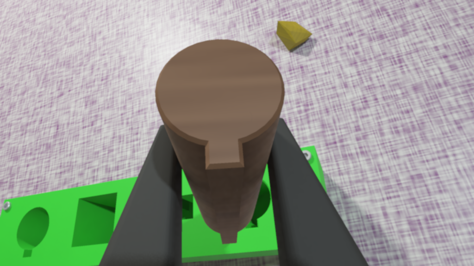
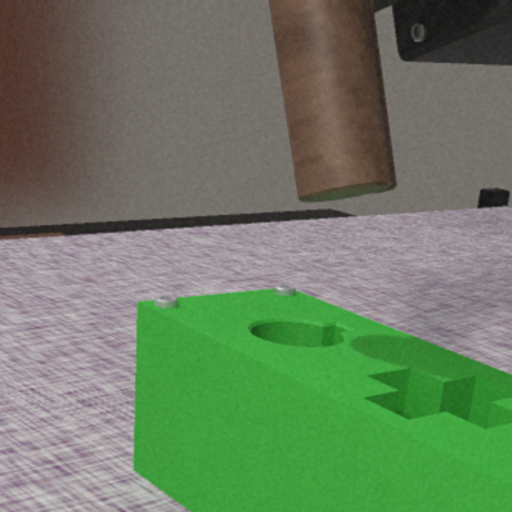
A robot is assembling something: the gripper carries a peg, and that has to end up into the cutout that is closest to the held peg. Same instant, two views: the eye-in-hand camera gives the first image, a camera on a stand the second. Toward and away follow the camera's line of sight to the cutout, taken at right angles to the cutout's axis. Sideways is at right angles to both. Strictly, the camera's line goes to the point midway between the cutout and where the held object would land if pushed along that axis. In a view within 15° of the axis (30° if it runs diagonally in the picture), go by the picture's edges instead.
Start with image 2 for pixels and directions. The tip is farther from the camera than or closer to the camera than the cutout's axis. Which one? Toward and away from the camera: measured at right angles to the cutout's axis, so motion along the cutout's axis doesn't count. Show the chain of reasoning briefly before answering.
Image 2: tip at [345, 194], cutout at [297, 332]
Image 1: tip at [227, 207], cutout at [249, 198]
Let g be the gap along the axis, d the offset away from image 2's camera, and s the offset to the right in image 2
s ≈ 8.1 mm
In image 2 it looks 34.0 mm out along the axis: 0.96 g + 0.27 d = 34.0
In image 1 it looks 5.8 mm out along the axis: 0.35 g - 0.94 d + 0.03 s = 5.8
Solving: g = 33.6 mm, d = 6.6 mm
So: Farther
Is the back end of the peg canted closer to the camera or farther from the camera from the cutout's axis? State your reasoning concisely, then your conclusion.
If it were straight, the peg would be seen about 82° from end-on
It's seen about 96° from end-on
Its back end leans 96 - 82 = 14° farther from the camera, so its tip points closer to the camera
So: Farther
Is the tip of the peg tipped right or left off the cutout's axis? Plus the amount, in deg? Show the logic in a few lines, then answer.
Tip at [345, 194]
30 mm back along its center line: [326, 64]
If it were straight, that would be at [359, 60]
The difference has a component of 32.2 px left
At about 4.27 px/mm, that's 32.2 / 4.27 = 7.5 mm
Its back end leans asin(7.5 / 30) = 14° that way, so its tip points right
So: 14° right
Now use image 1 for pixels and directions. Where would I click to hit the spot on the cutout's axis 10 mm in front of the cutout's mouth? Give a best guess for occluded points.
[243, 194]
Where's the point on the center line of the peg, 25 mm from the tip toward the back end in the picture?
[226, 191]
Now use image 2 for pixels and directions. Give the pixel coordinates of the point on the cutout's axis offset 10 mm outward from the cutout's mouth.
[301, 292]
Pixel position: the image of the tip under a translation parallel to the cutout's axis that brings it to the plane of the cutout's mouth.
[330, 328]
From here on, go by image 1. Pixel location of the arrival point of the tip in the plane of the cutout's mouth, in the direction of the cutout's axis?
[250, 218]
